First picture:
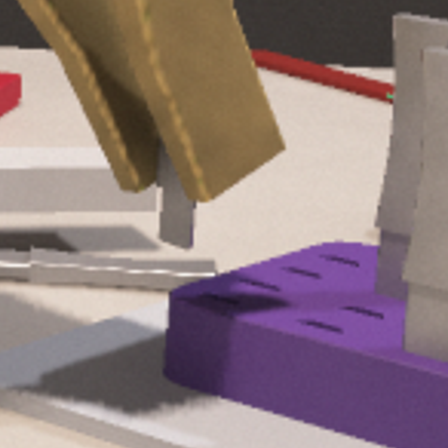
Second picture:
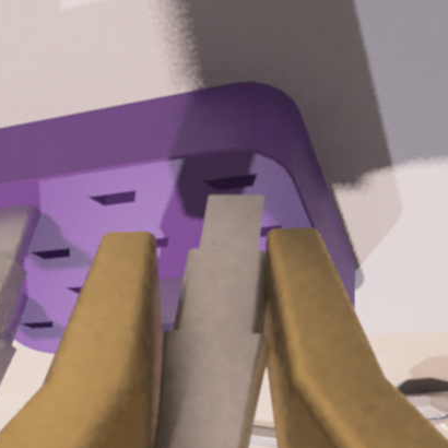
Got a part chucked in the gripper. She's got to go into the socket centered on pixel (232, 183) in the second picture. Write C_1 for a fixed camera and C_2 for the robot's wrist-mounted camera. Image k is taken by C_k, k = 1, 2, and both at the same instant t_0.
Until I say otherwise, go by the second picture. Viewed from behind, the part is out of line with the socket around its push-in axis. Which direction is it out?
Clockwise

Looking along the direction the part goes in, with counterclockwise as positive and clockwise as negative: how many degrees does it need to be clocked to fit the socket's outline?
11°

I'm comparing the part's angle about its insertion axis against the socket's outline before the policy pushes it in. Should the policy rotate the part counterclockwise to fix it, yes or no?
Yes.

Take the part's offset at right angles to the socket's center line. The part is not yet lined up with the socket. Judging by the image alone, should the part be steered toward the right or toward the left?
Toward the left

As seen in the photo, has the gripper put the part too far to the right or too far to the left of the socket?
It has put it too far to the right.

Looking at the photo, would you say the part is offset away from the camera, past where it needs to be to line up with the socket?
No

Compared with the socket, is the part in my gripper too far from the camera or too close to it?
It's too close to the camera.
